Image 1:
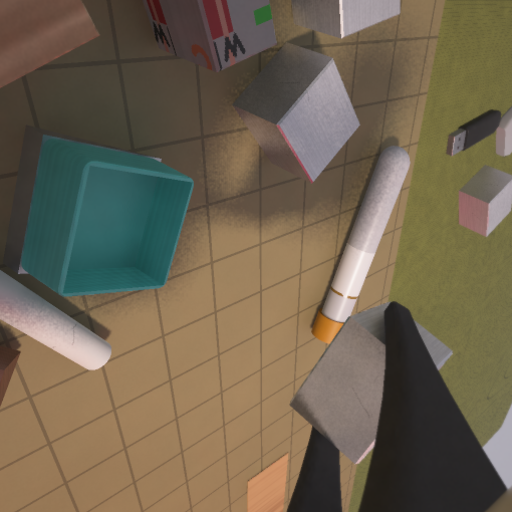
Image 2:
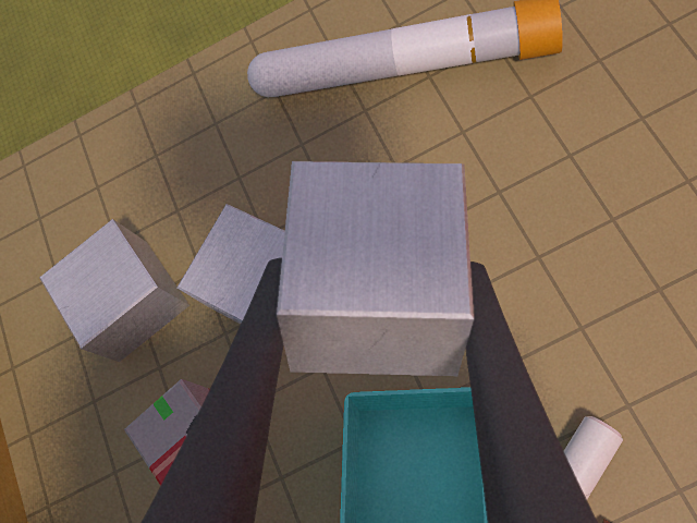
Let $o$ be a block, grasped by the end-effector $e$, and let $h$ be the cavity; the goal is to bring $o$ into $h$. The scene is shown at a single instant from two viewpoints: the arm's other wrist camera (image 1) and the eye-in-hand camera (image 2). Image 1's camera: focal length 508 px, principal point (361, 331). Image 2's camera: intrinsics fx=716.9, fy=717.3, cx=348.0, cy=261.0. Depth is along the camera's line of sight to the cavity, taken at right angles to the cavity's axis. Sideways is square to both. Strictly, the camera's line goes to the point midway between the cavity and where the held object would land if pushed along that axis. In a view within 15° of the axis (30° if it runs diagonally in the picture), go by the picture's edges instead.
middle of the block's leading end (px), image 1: (341, 348)
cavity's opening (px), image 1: (132, 234)
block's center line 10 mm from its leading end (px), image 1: (368, 371)
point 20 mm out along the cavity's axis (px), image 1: (179, 262)
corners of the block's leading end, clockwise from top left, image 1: (348, 316), (387, 302), (336, 373), (290, 401)
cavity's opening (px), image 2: (412, 459)
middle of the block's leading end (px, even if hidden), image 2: (375, 301)
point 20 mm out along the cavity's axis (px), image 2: (400, 440)
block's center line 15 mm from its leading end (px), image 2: (375, 262)
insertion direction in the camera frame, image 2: [0.22, 0.47, 0.85]
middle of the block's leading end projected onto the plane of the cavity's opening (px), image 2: (423, 407)
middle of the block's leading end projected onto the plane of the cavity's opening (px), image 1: (165, 245)
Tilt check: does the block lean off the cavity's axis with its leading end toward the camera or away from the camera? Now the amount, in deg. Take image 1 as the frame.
toward, 7.3°
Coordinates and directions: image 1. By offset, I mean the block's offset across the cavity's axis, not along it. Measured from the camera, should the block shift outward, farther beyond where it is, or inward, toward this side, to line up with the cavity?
Inward
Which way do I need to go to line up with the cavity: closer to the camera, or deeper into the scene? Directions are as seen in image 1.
Closer to the camera.
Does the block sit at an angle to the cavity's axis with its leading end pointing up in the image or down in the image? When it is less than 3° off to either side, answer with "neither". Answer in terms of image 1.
up
